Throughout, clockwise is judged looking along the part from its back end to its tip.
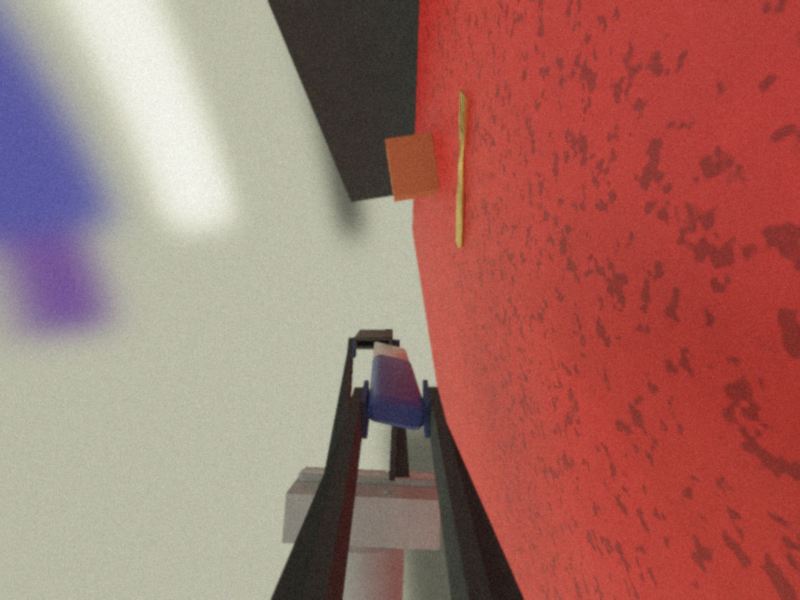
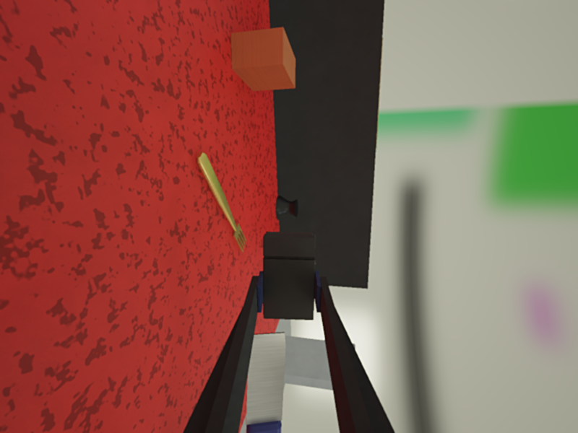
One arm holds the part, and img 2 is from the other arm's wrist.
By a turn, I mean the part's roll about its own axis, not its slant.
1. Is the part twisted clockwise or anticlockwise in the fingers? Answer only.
Clockwise
